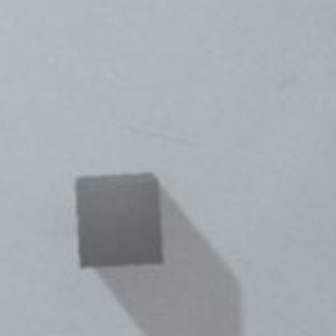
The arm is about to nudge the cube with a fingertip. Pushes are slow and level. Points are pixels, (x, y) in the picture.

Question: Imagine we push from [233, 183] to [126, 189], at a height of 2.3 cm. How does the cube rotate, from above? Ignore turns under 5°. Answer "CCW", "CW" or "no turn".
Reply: CCW

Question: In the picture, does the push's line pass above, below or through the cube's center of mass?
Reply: Above it
